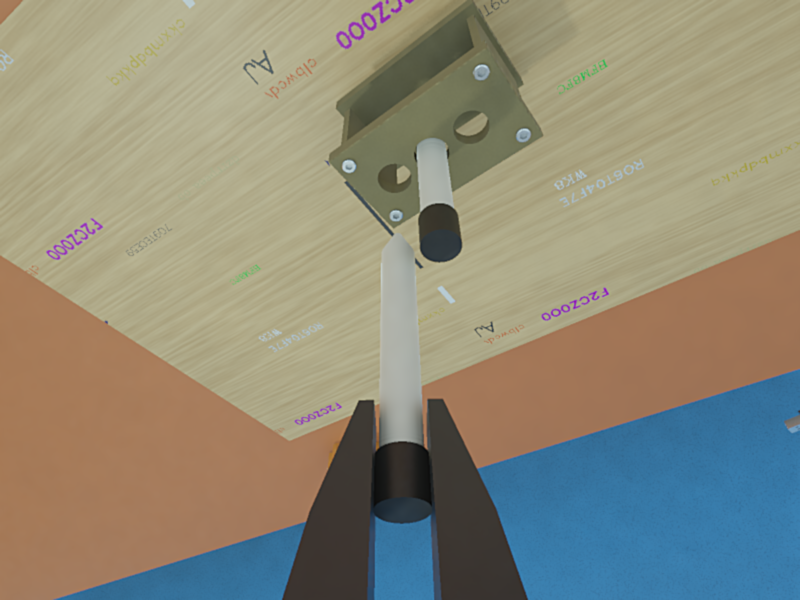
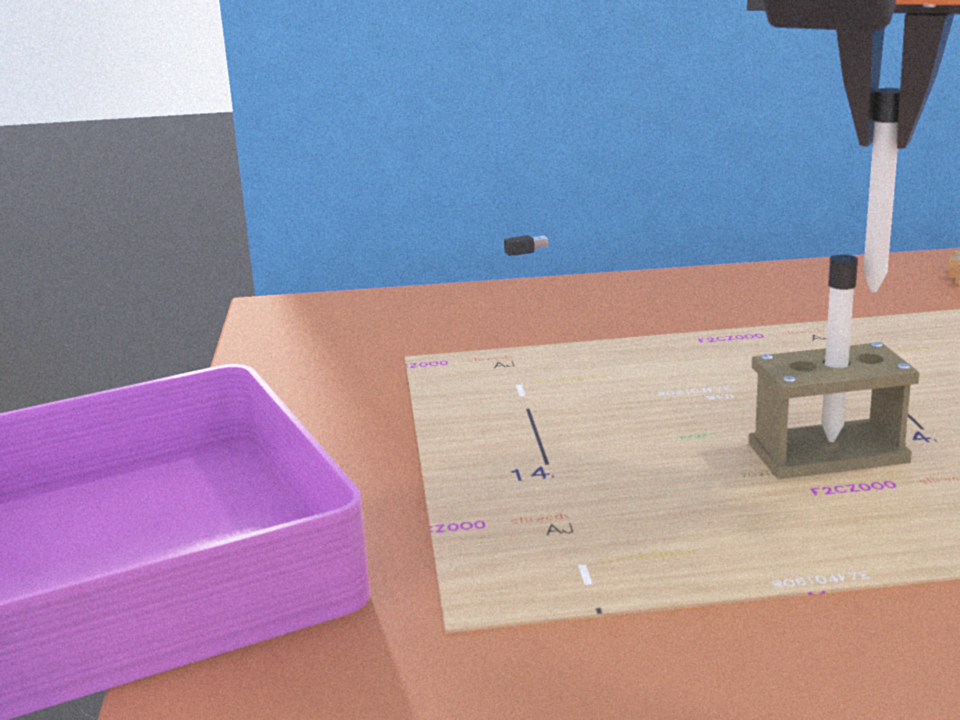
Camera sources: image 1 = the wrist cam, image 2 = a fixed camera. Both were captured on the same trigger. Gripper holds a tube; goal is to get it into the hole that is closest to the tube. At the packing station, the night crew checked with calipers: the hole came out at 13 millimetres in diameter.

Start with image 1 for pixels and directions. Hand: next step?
It's lined up and straight, so guide it straight in.
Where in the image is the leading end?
[397, 236]
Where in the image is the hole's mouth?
[394, 178]
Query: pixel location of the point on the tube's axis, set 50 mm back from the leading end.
[399, 350]
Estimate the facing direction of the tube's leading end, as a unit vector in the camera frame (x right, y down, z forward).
[-0.01, -0.71, 0.71]
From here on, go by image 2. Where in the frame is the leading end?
[873, 291]
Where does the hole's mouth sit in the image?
[870, 358]
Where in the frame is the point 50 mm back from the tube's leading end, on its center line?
[881, 189]
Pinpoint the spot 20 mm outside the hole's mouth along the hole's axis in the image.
[873, 320]
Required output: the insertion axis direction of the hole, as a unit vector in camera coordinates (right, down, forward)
[0.05, 0.92, 0.39]
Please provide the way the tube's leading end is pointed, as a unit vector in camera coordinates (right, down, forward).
[0.05, 0.92, 0.39]
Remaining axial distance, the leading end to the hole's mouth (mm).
34.8 mm
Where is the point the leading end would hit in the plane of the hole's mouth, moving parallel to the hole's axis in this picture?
[868, 358]
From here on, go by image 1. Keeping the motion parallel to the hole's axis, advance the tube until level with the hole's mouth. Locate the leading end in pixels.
[396, 178]
